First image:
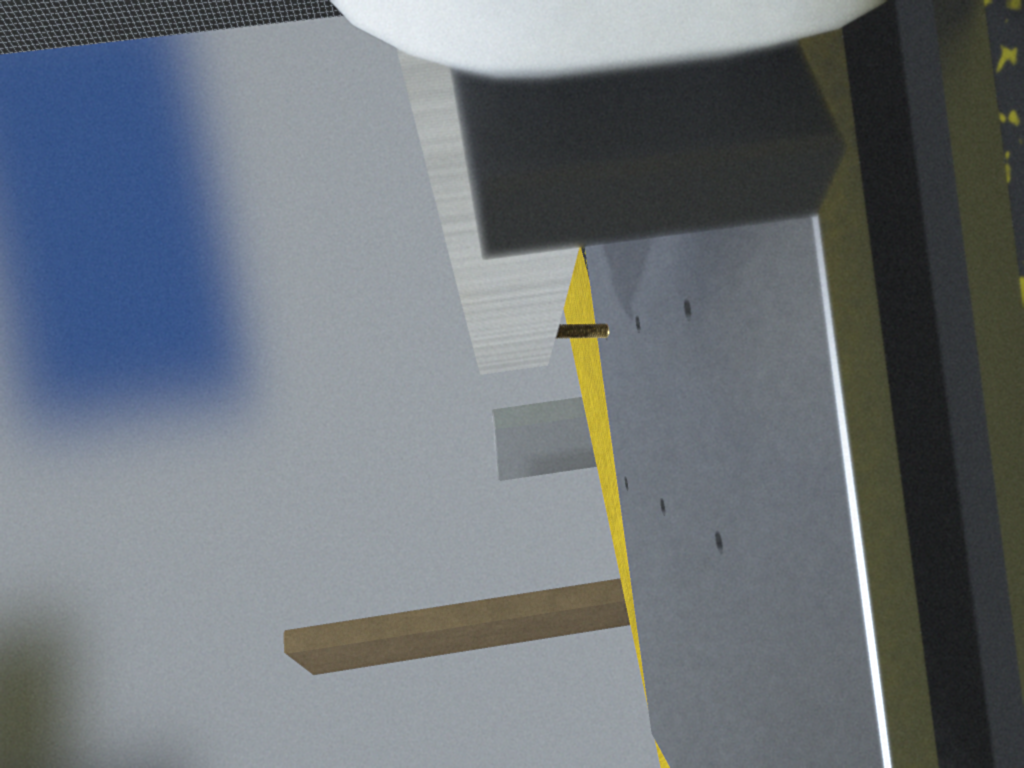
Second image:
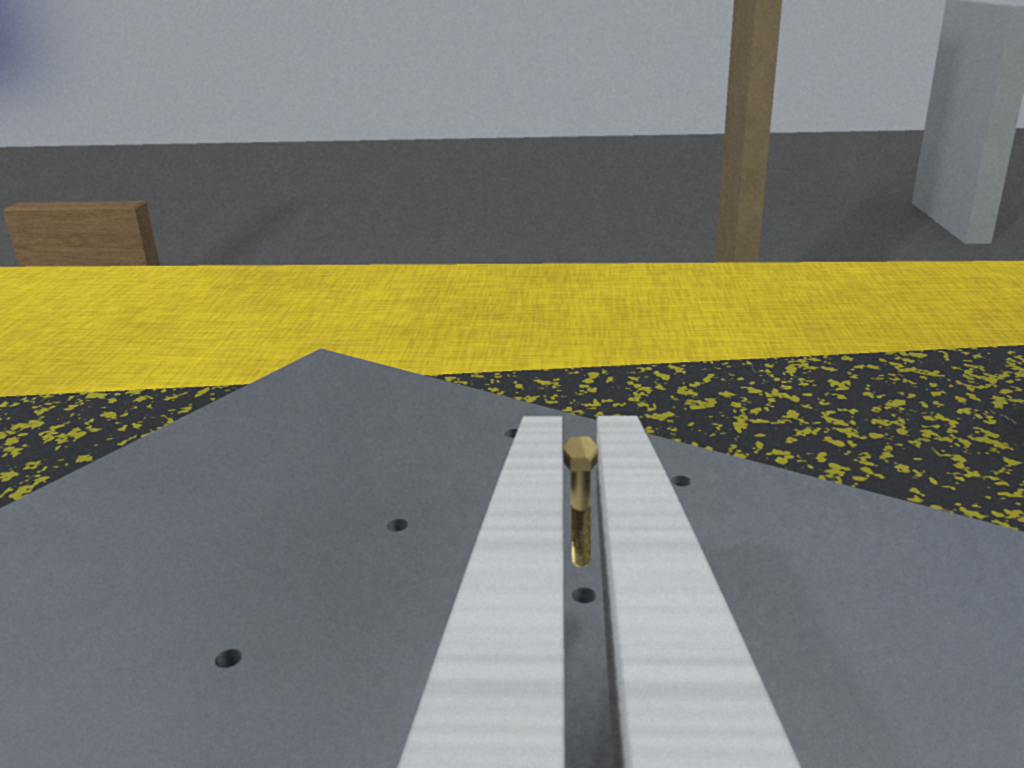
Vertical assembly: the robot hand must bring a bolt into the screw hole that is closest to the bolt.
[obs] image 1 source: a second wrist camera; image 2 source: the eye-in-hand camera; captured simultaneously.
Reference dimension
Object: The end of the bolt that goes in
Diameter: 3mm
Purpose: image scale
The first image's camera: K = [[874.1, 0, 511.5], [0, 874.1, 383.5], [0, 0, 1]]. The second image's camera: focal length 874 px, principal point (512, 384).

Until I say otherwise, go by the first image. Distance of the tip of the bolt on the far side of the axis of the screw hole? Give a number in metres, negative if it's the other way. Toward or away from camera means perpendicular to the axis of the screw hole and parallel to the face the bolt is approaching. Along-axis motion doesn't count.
0.0001
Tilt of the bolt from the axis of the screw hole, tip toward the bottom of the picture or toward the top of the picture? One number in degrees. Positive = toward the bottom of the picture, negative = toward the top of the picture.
6
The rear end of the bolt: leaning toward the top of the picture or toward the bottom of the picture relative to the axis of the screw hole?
up
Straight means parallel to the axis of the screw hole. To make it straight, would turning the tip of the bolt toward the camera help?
Yes
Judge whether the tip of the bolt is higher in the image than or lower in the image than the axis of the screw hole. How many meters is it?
0.0005 m lower
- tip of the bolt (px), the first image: (606, 330)
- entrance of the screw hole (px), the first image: (637, 323)
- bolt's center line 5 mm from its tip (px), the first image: (583, 331)
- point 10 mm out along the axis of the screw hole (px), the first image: (589, 330)
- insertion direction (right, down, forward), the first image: [0.99, -0.14, 0.06]
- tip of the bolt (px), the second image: (581, 559)
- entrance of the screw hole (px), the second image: (584, 595)
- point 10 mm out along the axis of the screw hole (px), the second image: (584, 542)
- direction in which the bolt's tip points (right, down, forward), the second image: [0.06, 0.77, 0.64]
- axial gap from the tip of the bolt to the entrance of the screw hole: 0.0065 m
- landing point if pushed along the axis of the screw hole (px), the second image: (581, 593)
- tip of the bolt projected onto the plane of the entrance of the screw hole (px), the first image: (638, 326)
